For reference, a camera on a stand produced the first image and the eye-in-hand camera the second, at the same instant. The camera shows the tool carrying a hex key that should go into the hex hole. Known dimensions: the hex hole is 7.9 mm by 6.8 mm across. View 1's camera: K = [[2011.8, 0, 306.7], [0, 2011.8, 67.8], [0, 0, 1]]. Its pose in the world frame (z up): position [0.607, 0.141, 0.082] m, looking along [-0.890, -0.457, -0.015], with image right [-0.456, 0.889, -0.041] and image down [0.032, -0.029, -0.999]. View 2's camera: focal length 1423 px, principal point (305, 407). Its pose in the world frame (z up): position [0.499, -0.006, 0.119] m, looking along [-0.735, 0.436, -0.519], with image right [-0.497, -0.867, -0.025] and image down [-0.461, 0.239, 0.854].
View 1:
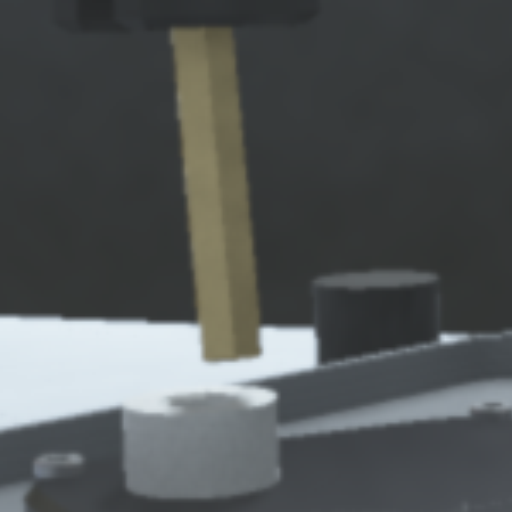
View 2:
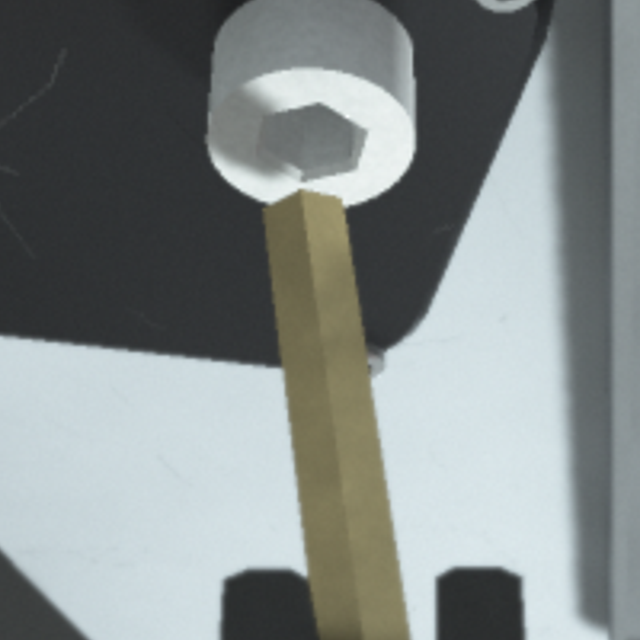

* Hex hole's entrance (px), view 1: (199, 399)
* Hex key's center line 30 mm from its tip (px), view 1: (205, 74)
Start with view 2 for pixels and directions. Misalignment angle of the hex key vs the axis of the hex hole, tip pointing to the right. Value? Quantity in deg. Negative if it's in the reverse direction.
-8
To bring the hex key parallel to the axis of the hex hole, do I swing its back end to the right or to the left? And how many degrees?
Left, 8°
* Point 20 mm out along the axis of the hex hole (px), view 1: (191, 205)
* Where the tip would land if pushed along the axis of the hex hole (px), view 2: (304, 177)
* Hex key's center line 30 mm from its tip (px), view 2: (353, 570)
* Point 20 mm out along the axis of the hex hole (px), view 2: (303, 364)
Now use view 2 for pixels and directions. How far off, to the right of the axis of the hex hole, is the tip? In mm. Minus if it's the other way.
-0.4
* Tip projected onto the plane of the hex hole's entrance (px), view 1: (233, 395)
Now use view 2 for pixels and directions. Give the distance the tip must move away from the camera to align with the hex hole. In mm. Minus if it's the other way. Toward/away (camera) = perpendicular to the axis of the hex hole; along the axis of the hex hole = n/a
-3.9
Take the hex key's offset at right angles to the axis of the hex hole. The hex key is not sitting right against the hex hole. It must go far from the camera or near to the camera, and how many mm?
Near to the camera, by 3.9 mm.
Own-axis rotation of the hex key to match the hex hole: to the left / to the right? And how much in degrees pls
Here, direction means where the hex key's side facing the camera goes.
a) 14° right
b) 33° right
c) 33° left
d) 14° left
a
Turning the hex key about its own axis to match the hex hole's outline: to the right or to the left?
Right
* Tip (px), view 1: (232, 360)
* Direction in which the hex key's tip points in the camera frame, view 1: [0.10, 0.99, -0.11]
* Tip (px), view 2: (303, 212)
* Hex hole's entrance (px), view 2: (310, 143)
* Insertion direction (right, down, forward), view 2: [0.03, -0.85, 0.52]
